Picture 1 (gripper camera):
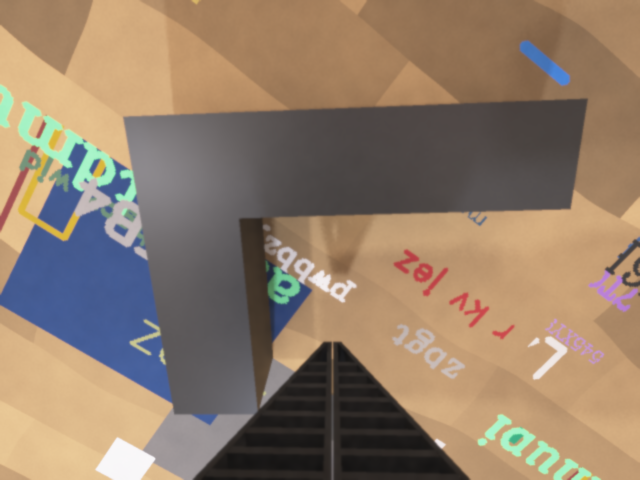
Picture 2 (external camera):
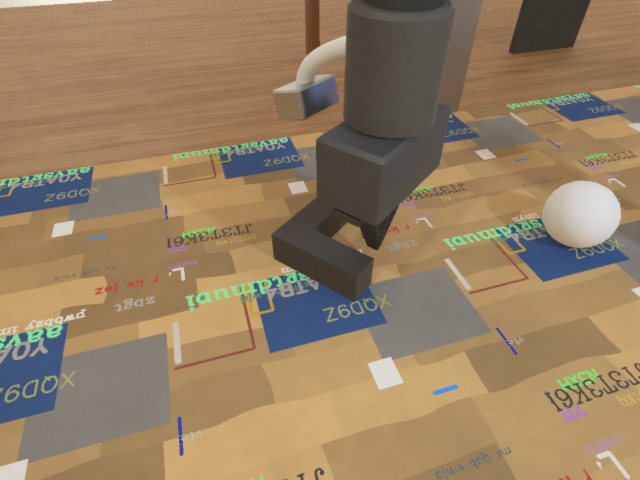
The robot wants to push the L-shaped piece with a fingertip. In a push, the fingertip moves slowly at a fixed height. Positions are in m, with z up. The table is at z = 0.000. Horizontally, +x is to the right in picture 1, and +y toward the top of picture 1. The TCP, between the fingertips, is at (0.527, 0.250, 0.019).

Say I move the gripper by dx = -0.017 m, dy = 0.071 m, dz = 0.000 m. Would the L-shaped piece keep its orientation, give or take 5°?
Yes
